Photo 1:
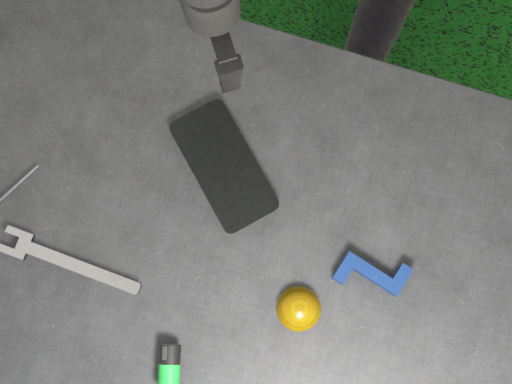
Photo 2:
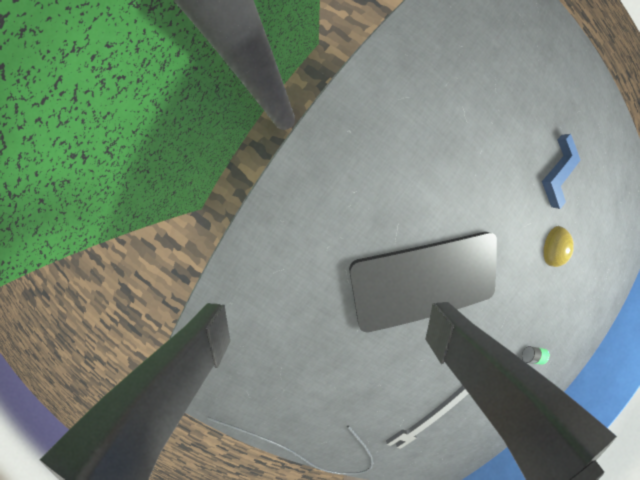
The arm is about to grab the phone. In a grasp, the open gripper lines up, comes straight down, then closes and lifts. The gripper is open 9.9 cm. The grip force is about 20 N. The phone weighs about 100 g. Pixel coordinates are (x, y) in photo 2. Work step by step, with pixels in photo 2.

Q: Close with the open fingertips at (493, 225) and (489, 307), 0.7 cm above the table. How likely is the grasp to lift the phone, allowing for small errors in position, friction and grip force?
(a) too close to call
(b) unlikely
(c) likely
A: Way in: clear.
The fingers overlap it by 0.3 cm from their tips.
Width at the pads: 7.8 cm
Once gripped, the pads press on it head-on.
Weight: about 100 g
Center of mass: (431, 282), 7.6 cm horizontally from the middle of where it's gripped
The pads can hold that.
Answer: c
